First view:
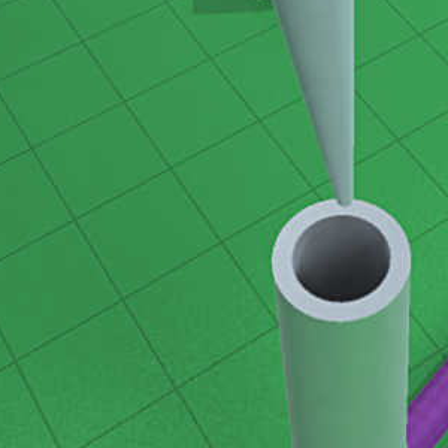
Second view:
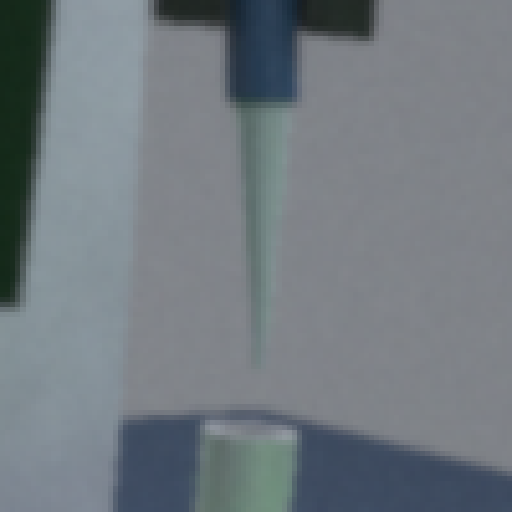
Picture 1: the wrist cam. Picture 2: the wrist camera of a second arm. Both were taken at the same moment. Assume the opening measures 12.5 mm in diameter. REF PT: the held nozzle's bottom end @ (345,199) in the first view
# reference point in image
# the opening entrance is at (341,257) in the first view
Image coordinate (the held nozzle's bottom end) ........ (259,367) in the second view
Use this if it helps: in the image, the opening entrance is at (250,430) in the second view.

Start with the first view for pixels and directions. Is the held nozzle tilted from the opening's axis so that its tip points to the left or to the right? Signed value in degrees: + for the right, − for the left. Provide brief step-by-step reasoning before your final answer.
Tip at (345,199)
30 mm back along its center line: (319,37)
If it were straight, that would be at (338,31)
The difference has a component of 19.3 px to the left
At about 9.64 px/mm, that's 19.3 / 9.64 = 2.0 mm
Its tail end leans asin(2.0 / 30) = 4° that way, so its tip points to the right
=> 4

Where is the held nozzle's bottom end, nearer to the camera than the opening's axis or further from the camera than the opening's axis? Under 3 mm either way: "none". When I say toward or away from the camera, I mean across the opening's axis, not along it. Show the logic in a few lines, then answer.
The first view: tip at (345,199), opening at (341,257)
The second view: tip at (259,367), opening at (250,430)
Let g be the gap along the axis, d the offset away from the first view's camera, and s the offset to the right in the first view
s ≈ 0.7 mm
In the first view it looks 6.6 mm out along the axis: 0.53 g + 0.85 d = 6.6
In the second view it looks 11.5 mm out along the axis: 0.98 g + 0.17 d + 0.04 s = 11.5
Solving: g = 11.6 mm, d = 0.5 mm
=> none

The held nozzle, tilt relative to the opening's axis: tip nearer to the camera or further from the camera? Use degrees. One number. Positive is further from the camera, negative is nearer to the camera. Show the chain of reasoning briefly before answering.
If it were straight, the held nozzle would be seen about 35° from end-on
It's seen about 33° from end-on
Its tail end leans 35 - 33 = 2° nearer to the camera, so its tip points further from the camera
=> 2
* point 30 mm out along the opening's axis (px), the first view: (335,106)
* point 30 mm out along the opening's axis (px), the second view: (264,266)
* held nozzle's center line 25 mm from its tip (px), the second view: (261,230)
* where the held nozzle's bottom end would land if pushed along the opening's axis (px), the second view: (253,429)
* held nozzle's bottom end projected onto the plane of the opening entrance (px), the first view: (346,253)
